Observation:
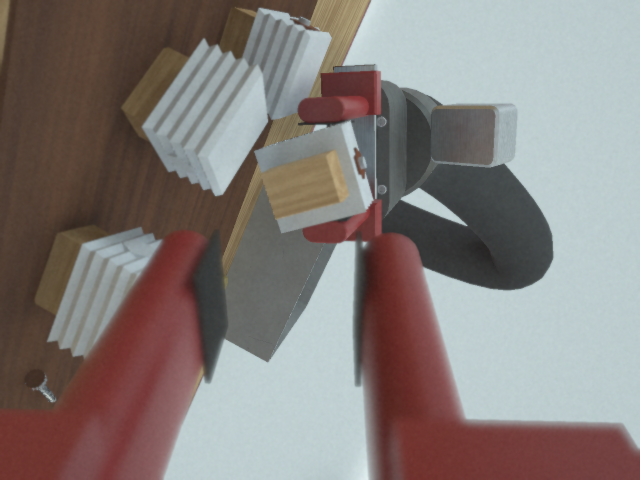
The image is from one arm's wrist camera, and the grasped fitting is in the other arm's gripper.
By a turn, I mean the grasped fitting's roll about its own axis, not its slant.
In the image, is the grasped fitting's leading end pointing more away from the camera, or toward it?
toward

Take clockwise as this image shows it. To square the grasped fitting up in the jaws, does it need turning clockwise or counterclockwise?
clockwise
